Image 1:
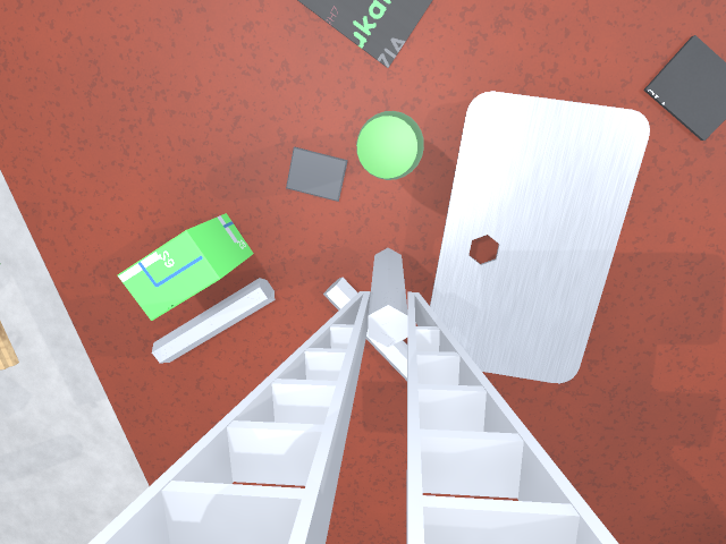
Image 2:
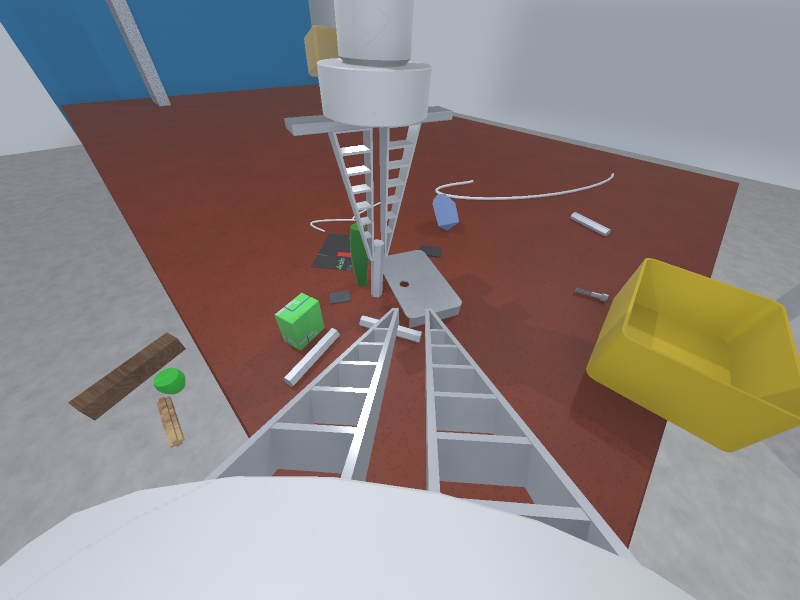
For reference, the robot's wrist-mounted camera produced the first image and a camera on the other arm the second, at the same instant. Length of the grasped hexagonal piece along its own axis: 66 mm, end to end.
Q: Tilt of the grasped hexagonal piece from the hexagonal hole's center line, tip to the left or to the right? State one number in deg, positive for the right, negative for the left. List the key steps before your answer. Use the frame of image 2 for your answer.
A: Tip at (376,293)
50 mm back along its center line: (377,256)
If it were straight, that would be at (375,256)
The difference has a component of 2.0 px to the right
At about 1.01 px/mm, that's 2.0 / 1.01 = 2.0 mm
Its tail end leans asin(2.0 / 50) = 2° that way, so its tip points to the left
Answer: -2

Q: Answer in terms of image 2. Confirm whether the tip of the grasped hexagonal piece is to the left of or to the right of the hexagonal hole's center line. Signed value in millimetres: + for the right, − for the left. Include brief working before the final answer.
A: Tip at (376,293), hexagonal hole at (404,283)
Gap along the axis ≈ 4.3 mm
Pushed straight in, it lands at (376,296)
Its miss has a component of 27.5 px to the left
Scale that way ≈ 0.87 px/mm
Offset = 27.5 / 0.87 = 31.6 mm
Answer: -31.6

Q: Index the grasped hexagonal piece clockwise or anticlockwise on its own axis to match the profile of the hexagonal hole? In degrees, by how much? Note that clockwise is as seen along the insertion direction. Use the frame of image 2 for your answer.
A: Clockwise, 8°

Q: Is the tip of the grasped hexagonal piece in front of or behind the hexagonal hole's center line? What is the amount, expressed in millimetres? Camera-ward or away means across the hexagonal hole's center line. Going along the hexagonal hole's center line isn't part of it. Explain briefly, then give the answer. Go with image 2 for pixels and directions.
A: Image 2: tip at (376,293), hexagonal hole at (404,283)
Image 1: tip at (388,262), hexagonal hole at (484,249)
Let g be the gap along the axis, d the offset away from image 2's camera, and s the offset to the right in image 2
s ≈ -31.7 mm
In image 2 it looks -13.2 mm out along the axis: 0.76 g + 0.65 d + 0.04 s = -13.2
In image 1 it looks -34.5 mm across the axis (right is positive): 0.9 d + 0.43 s = -34.5
Solving: g = 4.1 mm, d = -23.2 mm
Answer: In front, 23.2 mm
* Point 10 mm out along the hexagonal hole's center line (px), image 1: (488,256)
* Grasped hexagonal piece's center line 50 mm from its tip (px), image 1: (388,305)
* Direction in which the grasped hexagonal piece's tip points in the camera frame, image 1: [0.05, -0.29, 0.96]
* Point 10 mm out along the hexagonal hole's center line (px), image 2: (404,277)
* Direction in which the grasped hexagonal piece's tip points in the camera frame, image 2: [-0.07, 0.73, 0.68]
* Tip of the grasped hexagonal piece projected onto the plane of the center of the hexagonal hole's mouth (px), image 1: (388,259)
